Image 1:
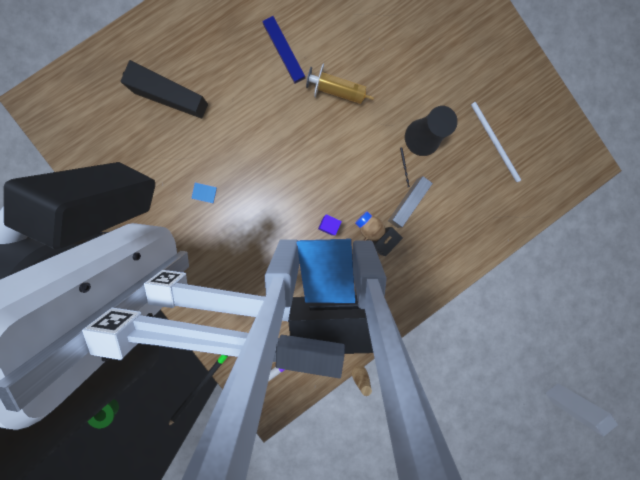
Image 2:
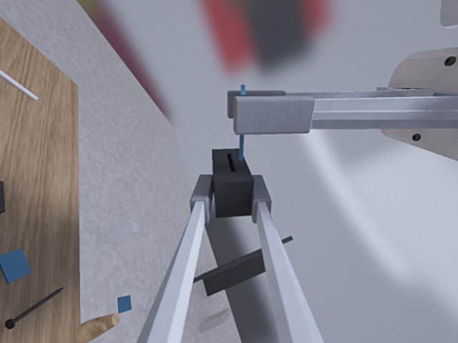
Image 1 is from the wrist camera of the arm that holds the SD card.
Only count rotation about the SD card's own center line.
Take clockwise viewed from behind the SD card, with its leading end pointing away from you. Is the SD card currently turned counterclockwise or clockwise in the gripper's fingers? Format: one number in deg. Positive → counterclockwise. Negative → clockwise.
-8
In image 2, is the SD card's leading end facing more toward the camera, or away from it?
Away
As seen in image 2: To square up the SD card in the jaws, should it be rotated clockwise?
No
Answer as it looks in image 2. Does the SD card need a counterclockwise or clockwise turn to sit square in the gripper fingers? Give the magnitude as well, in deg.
Counterclockwise, 8 deg
